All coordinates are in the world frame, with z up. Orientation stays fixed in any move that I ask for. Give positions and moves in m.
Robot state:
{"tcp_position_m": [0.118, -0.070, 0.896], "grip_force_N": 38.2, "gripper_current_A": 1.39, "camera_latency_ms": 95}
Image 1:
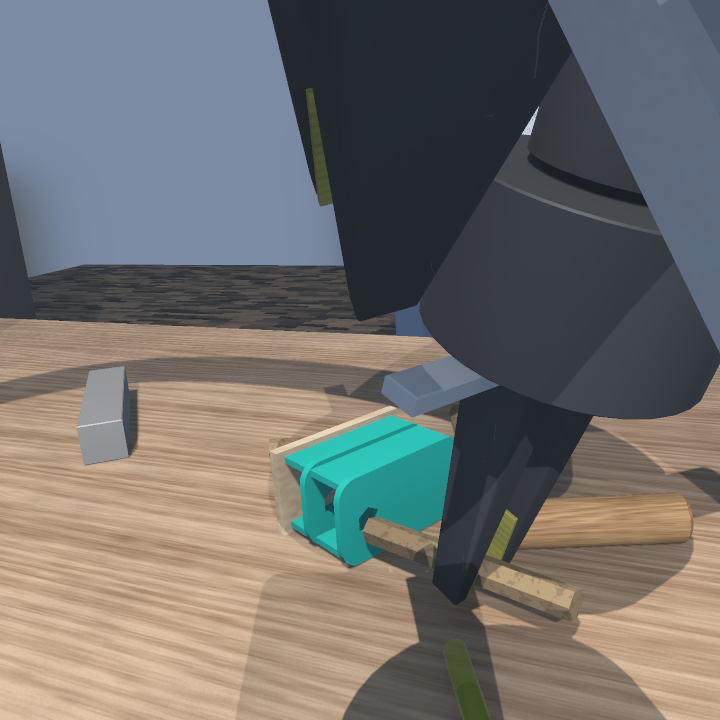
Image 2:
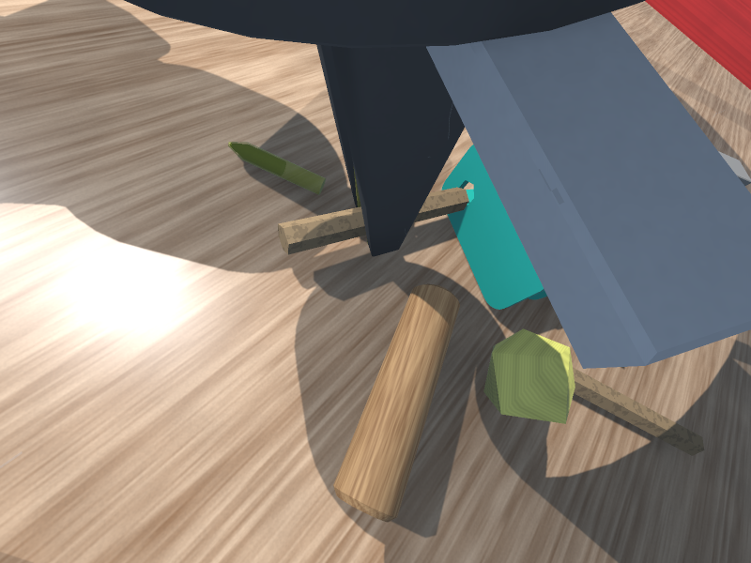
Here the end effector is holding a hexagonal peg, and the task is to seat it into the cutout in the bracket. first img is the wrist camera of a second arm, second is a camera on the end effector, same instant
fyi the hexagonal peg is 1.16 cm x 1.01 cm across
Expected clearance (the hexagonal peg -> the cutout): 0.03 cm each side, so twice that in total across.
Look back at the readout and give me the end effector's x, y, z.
[0.118, -0.070, 0.896]
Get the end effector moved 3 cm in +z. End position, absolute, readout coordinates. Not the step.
[0.118, -0.070, 0.926]
